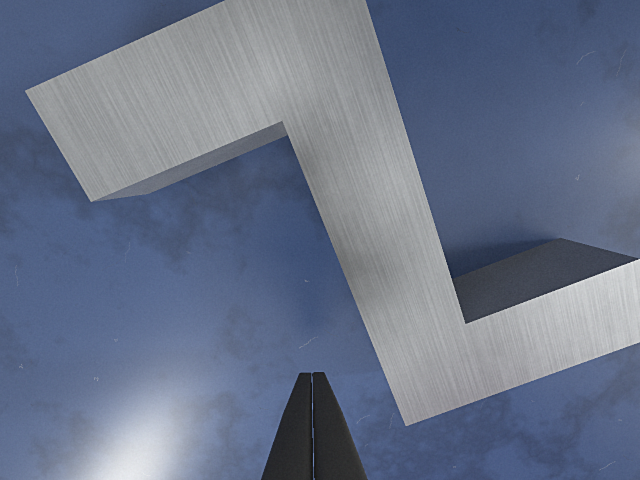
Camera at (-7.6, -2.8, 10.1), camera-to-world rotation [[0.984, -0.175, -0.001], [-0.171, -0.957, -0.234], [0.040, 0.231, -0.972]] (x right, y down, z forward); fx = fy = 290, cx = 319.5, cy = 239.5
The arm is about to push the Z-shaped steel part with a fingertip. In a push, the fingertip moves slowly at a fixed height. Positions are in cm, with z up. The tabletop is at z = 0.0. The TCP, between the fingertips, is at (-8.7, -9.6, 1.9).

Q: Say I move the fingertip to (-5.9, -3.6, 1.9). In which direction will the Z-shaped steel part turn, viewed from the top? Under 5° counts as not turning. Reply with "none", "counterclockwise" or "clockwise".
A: none

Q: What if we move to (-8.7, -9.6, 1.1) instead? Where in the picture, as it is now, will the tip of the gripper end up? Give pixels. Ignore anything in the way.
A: (311, 368)

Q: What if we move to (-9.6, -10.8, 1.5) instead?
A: (293, 411)

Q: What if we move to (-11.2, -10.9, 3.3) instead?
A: (236, 473)
